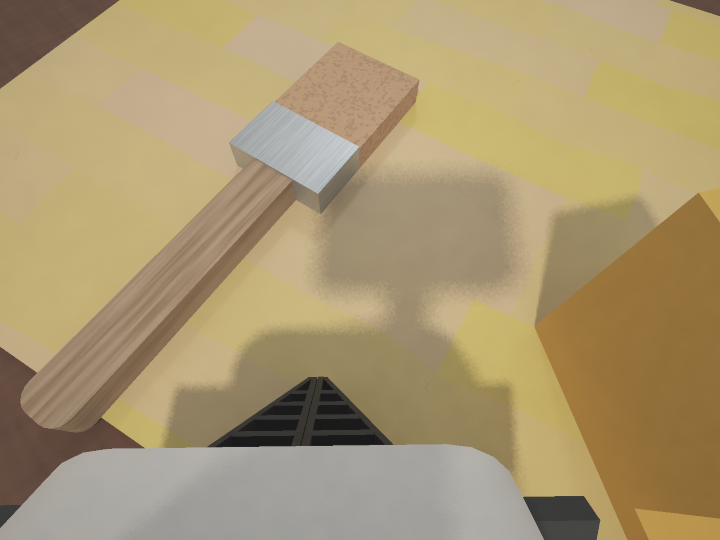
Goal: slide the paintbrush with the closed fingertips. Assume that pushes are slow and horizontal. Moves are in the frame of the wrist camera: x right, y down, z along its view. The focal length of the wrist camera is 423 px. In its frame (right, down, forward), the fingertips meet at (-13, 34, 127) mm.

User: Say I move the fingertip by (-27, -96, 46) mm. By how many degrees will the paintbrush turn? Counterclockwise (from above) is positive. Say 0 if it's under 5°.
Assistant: 0

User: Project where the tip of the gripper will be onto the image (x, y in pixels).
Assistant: (264, 120)

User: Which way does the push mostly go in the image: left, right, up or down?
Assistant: up

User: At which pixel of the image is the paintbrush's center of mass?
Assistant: (273, 180)

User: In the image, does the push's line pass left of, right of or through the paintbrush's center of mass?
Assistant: Through it
